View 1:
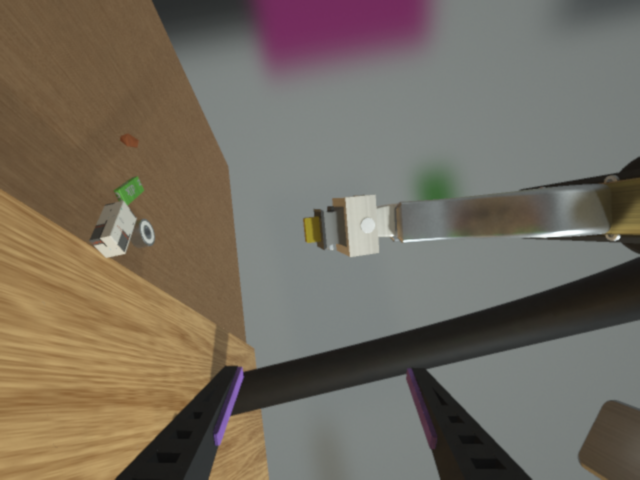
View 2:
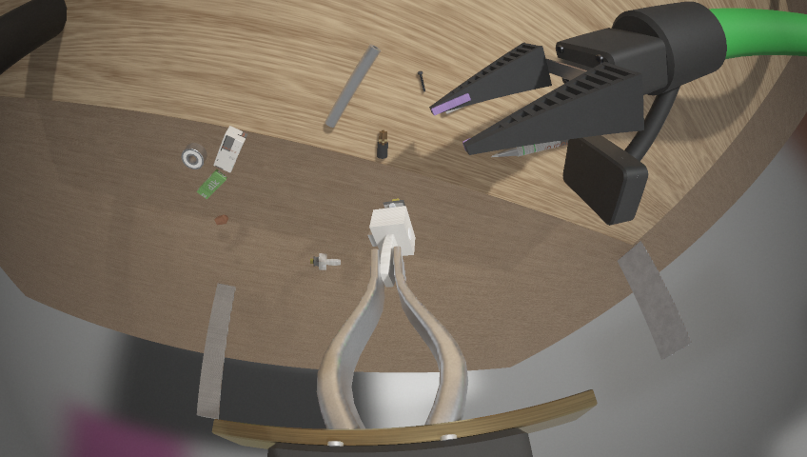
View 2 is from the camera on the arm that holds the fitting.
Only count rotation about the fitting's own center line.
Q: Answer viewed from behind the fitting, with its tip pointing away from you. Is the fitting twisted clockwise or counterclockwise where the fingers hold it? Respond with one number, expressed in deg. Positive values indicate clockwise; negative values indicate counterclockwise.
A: -6
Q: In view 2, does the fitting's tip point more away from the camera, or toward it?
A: Away
